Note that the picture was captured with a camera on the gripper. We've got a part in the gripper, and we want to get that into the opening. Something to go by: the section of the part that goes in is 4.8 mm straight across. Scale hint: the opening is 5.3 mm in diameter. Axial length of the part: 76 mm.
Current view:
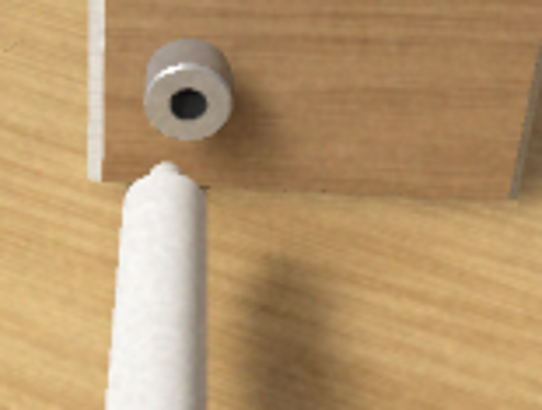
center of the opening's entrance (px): (188, 104)
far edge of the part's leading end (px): (166, 191)
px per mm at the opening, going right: 6.8
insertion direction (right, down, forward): [0.03, -0.56, 0.83]
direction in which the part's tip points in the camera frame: [0.03, -0.56, 0.83]
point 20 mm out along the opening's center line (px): (186, 180)
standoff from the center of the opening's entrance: 19.5 mm
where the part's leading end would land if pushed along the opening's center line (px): (170, 104)
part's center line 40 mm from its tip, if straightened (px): (158, 371)
